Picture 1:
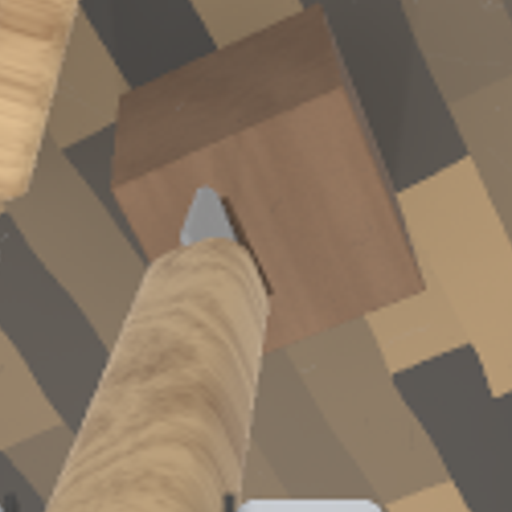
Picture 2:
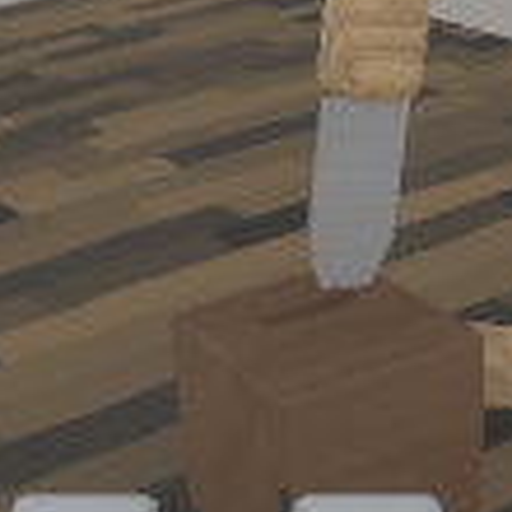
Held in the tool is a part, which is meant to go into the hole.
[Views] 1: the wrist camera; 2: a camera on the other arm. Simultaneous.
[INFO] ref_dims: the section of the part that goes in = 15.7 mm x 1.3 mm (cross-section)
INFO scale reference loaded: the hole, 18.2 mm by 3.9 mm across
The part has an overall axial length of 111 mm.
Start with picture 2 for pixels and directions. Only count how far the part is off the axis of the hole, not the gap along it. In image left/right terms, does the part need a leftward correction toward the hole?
Yes
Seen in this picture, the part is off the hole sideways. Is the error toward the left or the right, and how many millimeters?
Toward the right, 6 mm
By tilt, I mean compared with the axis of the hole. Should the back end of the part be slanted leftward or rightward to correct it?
It should be slanted leftward.
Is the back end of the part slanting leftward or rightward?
It slants rightward.
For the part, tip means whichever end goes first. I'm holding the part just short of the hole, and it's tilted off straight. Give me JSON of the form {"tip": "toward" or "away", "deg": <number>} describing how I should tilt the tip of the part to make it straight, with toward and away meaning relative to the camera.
{"tip": "away", "deg": 8}
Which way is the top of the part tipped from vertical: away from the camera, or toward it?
away
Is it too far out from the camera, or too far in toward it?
Too far out from the camera, 3 mm.
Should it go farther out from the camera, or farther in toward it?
Farther in toward the camera, 3 mm.
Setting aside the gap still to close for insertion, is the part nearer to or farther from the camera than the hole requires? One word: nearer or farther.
farther
